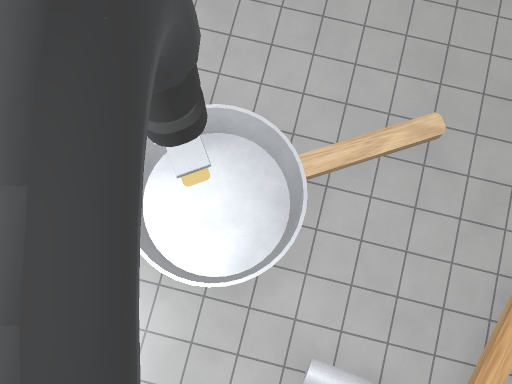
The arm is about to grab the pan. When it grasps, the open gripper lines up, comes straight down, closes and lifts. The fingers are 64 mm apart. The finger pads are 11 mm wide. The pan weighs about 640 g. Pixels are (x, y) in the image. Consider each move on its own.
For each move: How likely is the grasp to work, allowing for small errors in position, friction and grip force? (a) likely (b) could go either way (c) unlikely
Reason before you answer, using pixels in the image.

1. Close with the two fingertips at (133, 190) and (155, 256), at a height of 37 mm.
Way in: a finger hits the pan at (148, 256).
Answer: c

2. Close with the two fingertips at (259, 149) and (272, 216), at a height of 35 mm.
Way in: clear.
Between the pads: nothing. They close 16 mm to the side of it.
Answer: c
